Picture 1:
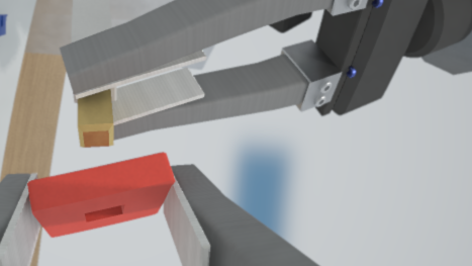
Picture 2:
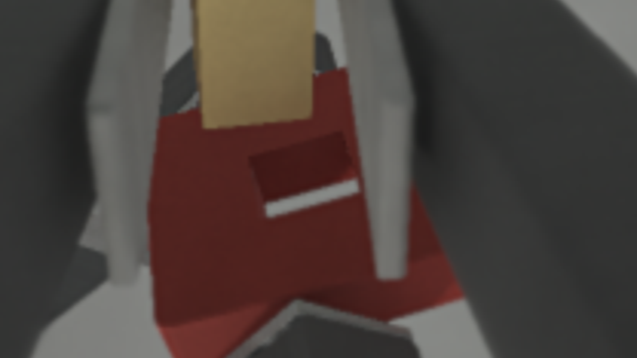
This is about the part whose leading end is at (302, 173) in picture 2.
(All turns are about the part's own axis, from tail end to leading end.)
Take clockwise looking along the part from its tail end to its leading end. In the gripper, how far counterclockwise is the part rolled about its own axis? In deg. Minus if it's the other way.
-1.2
